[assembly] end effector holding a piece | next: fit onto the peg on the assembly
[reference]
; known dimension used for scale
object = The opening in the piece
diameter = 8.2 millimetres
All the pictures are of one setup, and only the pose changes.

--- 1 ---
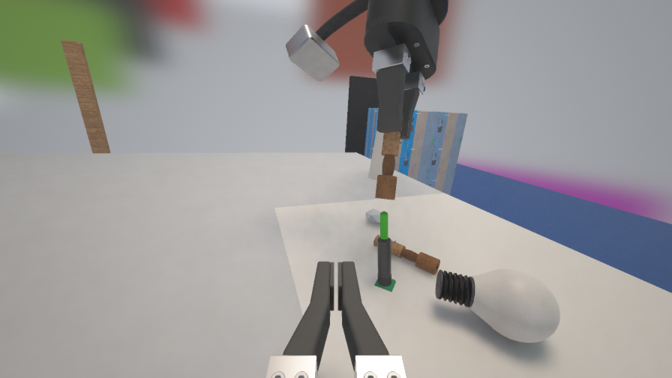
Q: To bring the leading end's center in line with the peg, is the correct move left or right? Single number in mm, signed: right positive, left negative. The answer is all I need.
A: -1

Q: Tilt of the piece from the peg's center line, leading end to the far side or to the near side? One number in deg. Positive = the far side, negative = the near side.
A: -19

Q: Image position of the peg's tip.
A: [384, 211]

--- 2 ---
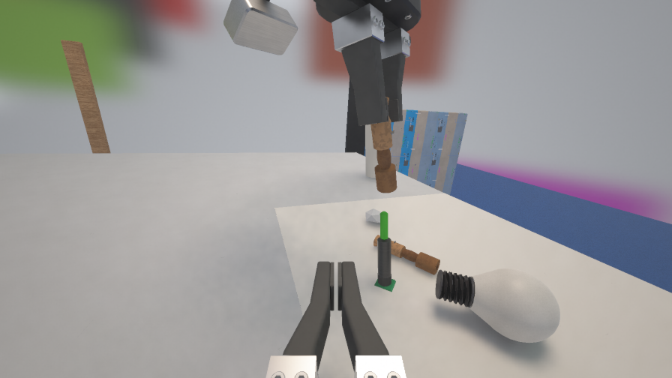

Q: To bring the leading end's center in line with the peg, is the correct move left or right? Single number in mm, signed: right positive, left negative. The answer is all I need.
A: -3

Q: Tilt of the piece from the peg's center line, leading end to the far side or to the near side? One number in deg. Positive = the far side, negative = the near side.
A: +18

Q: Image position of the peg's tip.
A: [384, 211]

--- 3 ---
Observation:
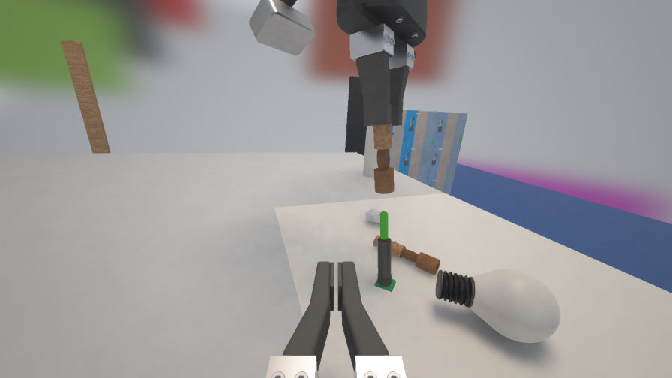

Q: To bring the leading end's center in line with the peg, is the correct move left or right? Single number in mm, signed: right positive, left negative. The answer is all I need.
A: -1

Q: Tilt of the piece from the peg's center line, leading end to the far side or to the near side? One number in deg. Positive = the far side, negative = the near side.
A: +4

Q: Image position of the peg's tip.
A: [384, 211]

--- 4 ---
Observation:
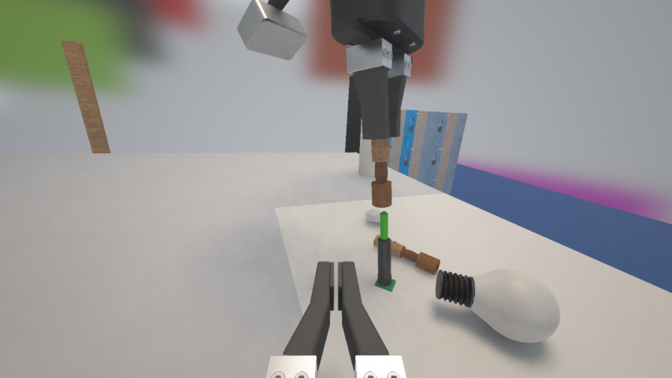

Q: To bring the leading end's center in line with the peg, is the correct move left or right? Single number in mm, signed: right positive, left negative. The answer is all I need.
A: +2

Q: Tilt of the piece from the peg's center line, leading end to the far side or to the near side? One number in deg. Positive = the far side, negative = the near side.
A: +1

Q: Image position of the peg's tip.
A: [384, 211]
